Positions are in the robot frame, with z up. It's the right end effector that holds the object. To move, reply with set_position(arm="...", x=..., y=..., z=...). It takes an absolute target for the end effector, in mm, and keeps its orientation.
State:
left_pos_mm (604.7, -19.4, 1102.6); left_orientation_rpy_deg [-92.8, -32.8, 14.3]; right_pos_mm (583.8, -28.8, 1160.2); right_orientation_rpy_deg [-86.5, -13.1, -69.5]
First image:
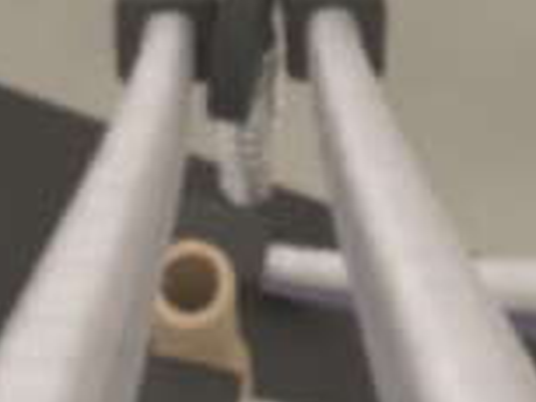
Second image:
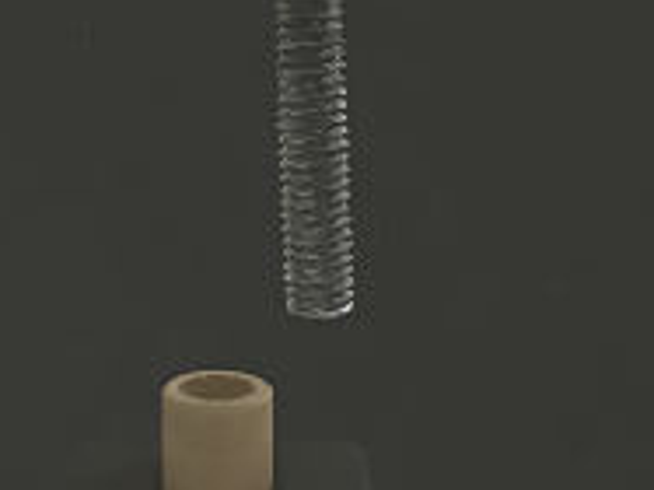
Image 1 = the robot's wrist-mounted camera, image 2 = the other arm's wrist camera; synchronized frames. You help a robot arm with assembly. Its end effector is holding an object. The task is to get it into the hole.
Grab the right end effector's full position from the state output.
(583.8, -28.8, 1160.2)
